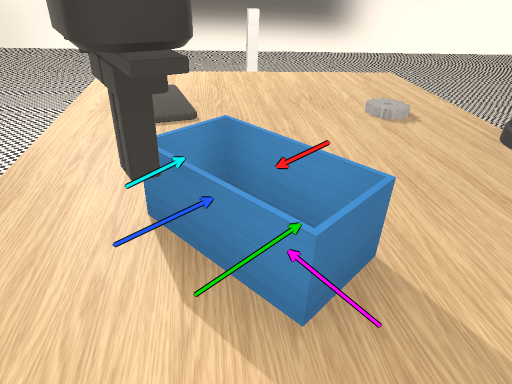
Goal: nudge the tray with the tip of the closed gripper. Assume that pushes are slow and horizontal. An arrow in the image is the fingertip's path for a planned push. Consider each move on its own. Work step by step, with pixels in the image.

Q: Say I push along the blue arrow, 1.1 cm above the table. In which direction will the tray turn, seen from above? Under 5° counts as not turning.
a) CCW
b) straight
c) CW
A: Center of mass: (255, 206)
Path: (115, 244) to (211, 199)
Looking along the push, its line passes 4.3 cm left of the center of mass.
Pushing on the left turns it clockwise.
Answer: c

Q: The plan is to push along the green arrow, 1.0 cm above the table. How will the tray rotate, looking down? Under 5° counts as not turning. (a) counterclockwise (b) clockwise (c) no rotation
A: Center of mass: (255, 206)
Path: (195, 294) to (298, 225)
Looking along the push, its line passes 2.3 cm right of the center of mass.
Pushing on the right turns it counterclockwise.
Answer: a
